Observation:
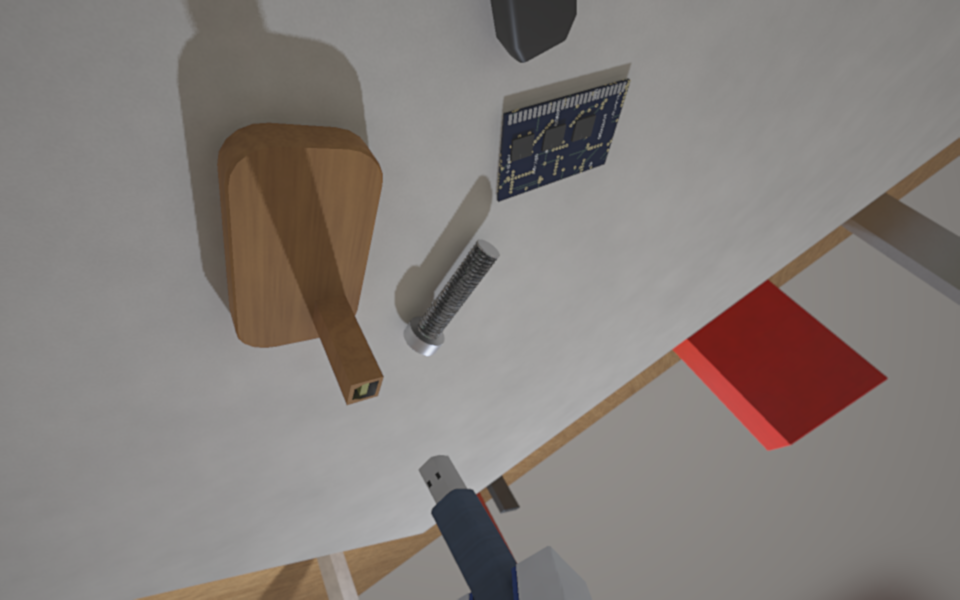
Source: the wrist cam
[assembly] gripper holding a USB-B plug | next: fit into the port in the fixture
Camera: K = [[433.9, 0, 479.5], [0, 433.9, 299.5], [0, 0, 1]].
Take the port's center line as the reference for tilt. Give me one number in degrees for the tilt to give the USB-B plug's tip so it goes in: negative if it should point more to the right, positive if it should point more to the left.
-3°
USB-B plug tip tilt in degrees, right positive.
-3
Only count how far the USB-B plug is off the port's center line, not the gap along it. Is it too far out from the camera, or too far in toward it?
Too far out from the camera, 2.9 mm.
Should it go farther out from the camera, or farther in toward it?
Farther in toward the camera, 2.9 mm.
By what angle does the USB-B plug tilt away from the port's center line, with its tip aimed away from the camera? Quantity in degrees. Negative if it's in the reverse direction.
6
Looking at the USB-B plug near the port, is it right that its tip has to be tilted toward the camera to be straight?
Yes
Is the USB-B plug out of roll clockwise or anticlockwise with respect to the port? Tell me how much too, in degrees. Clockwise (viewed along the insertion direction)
clockwise, 38°
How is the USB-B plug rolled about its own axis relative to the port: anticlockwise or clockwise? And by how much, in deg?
clockwise, 38°
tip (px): (431,463)
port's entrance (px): (365,391)
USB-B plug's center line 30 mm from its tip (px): (486,562)
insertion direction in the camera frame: [-0.49, -0.71, 0.51]
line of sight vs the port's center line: 62°
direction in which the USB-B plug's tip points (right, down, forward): [-0.53, -0.62, 0.58]
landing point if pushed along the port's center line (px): (392,382)
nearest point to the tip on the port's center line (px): (402,476)
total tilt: 7°
